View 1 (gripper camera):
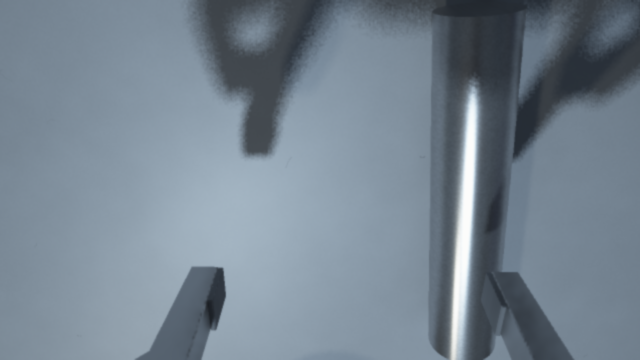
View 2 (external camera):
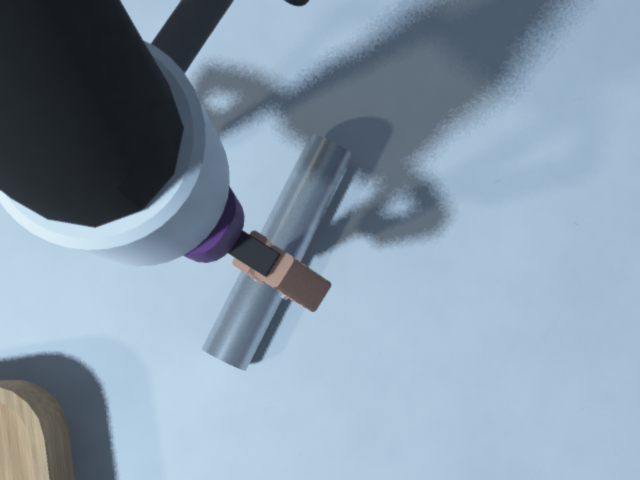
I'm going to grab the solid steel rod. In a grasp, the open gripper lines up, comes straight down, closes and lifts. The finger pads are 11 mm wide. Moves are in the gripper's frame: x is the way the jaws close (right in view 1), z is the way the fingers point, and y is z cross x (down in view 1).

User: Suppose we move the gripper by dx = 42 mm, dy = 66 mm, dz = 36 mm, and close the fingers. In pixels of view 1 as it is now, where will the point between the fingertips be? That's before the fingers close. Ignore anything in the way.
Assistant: (440, 351)

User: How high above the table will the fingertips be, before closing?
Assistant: 11 mm

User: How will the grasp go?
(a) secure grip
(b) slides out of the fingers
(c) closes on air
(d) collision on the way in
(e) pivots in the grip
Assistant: c

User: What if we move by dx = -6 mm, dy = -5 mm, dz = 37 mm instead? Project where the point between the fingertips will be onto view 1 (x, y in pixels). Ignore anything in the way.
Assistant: (333, 210)

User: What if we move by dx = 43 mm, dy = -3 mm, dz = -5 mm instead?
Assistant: (495, 288)

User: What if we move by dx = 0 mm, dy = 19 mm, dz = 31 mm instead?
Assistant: (348, 271)

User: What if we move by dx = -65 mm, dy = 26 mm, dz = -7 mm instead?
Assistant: (156, 356)
